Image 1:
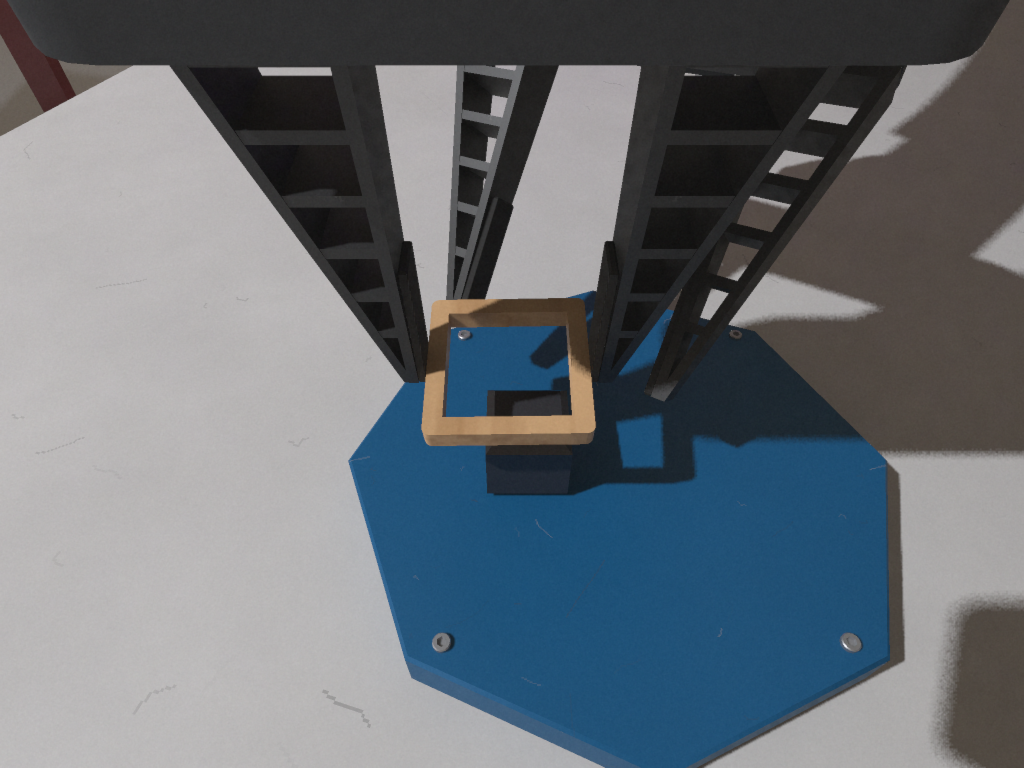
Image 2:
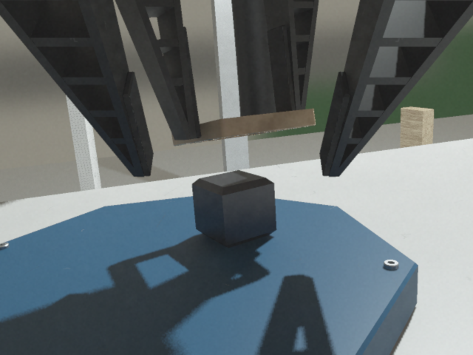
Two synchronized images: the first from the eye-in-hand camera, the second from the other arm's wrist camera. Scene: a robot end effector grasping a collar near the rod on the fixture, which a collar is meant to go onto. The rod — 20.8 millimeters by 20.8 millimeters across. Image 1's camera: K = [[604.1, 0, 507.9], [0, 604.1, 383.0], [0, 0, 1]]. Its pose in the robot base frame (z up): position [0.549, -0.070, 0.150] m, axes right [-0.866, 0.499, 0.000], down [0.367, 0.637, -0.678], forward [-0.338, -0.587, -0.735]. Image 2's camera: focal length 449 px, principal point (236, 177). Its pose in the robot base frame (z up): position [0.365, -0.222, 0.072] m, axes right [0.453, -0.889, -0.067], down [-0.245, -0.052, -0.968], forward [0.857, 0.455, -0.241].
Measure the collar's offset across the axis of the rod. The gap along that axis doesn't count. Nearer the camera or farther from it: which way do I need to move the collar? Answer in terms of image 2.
Nearer the camera.
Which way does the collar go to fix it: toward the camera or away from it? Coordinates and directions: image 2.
Toward the camera, 1.9 mm.
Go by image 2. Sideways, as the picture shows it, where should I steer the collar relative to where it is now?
Further left
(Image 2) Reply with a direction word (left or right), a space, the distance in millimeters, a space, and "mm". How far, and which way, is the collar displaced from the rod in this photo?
right 4.5 mm
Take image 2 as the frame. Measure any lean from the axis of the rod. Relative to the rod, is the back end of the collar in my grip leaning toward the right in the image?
No
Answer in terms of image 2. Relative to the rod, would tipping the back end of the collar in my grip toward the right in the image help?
Yes
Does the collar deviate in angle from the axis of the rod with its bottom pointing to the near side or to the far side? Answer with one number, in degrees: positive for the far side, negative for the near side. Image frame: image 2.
-9
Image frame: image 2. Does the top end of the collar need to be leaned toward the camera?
Yes
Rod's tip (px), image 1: (528, 415)
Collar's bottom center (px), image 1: (508, 374)
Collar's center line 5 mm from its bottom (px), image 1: (508, 362)
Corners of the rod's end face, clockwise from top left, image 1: (494, 390), (560, 390), (564, 443), (493, 443)
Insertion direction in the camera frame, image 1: [0.00, 0.68, 0.74]
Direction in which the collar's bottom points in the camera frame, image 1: [0.02, 0.53, 0.84]
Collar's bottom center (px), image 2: (242, 136)
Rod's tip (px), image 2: (231, 177)
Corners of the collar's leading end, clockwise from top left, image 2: (171, 146), (223, 137), (318, 124), (255, 134)
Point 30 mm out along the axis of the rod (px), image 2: (225, 89)
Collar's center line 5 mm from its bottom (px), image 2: (239, 121)
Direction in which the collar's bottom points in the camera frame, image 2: [0.14, 0.99, 0.08]
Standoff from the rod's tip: 14.0 mm
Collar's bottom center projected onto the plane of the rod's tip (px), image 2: (244, 175)
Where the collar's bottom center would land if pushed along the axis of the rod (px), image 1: (508, 413)
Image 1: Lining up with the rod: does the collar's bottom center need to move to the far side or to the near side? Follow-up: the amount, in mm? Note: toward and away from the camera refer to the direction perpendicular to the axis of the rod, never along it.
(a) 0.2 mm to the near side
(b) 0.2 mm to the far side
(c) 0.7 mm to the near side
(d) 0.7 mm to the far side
c
